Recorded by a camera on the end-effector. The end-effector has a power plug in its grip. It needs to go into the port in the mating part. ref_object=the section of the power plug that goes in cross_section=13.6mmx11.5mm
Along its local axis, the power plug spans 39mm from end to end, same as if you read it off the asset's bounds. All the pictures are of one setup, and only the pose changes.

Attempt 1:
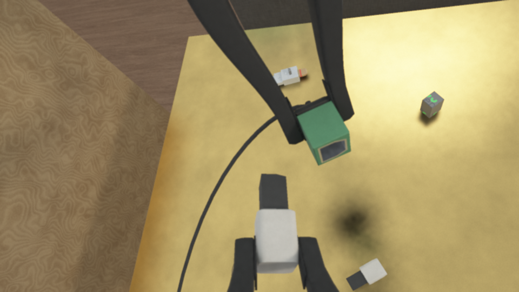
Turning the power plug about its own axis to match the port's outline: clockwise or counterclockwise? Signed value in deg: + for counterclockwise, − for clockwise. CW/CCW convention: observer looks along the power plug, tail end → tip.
21

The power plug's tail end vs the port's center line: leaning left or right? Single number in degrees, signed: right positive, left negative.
-16

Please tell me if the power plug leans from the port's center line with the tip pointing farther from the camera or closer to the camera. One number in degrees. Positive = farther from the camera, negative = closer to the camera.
6

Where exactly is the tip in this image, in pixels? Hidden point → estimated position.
(272, 180)

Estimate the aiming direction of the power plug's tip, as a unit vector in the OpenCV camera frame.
[-0.02, -0.84, 0.55]

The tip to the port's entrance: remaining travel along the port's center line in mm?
1.9 mm

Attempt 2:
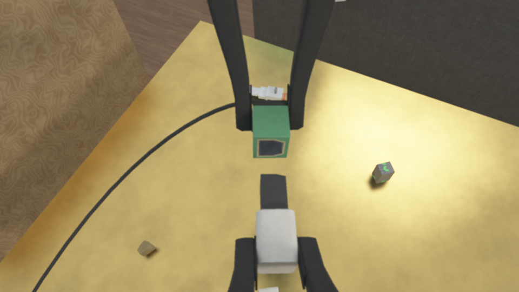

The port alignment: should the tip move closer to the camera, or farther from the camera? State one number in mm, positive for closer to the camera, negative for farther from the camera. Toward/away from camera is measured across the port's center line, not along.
0.0

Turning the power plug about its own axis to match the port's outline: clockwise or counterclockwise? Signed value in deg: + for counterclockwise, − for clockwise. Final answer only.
0

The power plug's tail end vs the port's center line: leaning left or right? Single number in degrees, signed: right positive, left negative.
0

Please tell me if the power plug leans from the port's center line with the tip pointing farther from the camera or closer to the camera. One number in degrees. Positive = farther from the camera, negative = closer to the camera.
0

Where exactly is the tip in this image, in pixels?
(272, 180)

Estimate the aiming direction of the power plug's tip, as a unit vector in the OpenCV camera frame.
[-0.02, -0.84, 0.55]

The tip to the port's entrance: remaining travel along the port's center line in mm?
17.9 mm

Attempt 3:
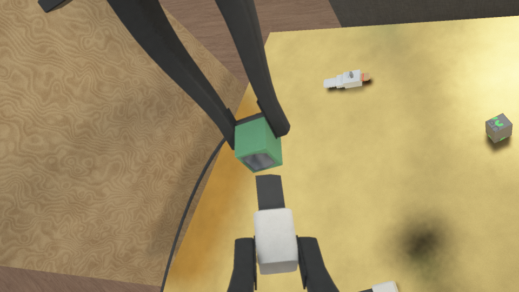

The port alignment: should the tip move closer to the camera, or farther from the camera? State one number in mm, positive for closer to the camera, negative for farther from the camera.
-7.5

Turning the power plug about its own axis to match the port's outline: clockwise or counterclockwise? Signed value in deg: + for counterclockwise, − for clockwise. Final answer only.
25

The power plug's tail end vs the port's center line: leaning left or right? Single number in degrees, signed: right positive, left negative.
4

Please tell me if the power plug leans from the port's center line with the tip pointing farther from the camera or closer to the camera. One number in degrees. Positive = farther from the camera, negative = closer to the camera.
0

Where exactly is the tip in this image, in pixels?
(268, 181)

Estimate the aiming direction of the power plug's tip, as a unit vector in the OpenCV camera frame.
[-0.09, -0.83, 0.55]

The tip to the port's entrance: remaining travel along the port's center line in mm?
15.2 mm

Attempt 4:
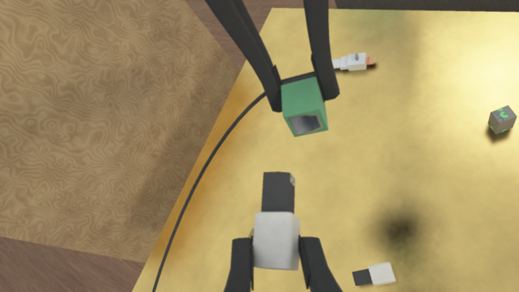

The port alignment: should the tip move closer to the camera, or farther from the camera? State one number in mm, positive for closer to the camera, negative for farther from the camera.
2.4

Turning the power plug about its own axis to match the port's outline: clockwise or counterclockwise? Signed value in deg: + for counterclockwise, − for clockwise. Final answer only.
3

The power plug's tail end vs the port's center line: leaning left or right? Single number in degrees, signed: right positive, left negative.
-5

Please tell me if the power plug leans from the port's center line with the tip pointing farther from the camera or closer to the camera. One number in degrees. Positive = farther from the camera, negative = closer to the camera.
-9

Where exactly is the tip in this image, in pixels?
(280, 175)

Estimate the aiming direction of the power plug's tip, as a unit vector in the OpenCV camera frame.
[0.06, -0.93, 0.36]

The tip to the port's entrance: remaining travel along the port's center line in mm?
25.3 mm

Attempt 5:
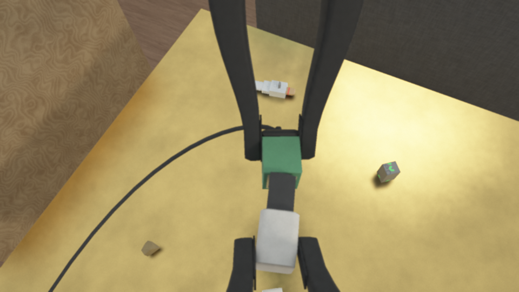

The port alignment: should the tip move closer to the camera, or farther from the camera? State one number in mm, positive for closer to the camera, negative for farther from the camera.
-5.0

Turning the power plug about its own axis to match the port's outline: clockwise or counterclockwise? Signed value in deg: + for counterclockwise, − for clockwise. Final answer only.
0

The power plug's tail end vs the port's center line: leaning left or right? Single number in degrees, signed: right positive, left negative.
-8

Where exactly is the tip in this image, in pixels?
(282, 179)

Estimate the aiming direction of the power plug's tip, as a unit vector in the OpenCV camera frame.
[0.12, -0.87, 0.48]

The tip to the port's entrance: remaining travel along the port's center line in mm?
1.0 mm

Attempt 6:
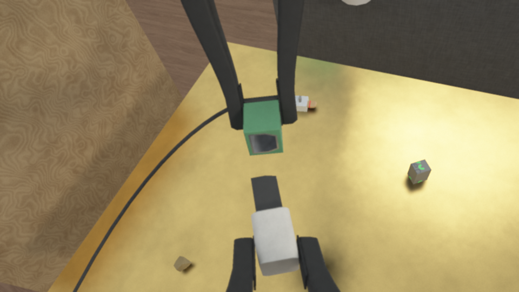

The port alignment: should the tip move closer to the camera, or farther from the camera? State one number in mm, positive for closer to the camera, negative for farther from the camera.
4.4

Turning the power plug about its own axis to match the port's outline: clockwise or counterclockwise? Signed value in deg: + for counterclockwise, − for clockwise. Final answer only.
2

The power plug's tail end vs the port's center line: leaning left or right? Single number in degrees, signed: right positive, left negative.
8

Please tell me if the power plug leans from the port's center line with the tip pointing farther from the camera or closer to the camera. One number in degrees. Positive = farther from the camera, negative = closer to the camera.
0

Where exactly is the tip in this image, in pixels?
(264, 182)

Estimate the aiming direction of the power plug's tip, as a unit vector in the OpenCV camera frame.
[-0.15, -0.79, 0.59]

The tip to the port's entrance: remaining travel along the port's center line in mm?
19.8 mm

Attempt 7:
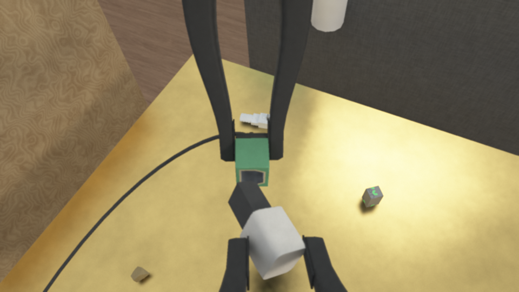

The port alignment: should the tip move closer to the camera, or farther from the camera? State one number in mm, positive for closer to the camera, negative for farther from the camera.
-14.6

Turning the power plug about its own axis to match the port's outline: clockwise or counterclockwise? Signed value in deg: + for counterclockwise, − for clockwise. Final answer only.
24

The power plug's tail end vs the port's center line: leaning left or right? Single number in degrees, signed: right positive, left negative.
25

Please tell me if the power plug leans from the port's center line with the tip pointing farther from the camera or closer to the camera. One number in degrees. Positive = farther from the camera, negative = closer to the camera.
5

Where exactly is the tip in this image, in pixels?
(242, 190)

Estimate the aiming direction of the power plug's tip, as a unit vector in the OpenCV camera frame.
[-0.46, -0.67, 0.59]

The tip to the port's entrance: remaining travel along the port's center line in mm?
16.0 mm

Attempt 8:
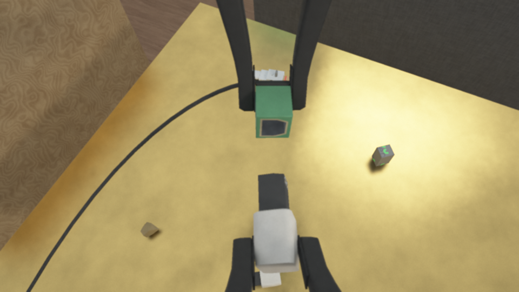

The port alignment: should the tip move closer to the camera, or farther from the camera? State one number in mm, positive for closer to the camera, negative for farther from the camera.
1.0

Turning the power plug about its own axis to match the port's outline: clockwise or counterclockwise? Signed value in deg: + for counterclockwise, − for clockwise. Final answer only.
-15

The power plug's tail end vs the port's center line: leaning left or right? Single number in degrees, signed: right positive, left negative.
0

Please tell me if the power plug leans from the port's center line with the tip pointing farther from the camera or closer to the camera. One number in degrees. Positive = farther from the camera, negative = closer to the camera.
0

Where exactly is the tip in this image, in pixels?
(273, 179)

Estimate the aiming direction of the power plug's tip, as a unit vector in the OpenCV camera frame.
[-0.02, -0.86, 0.51]

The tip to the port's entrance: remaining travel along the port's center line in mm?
27.7 mm
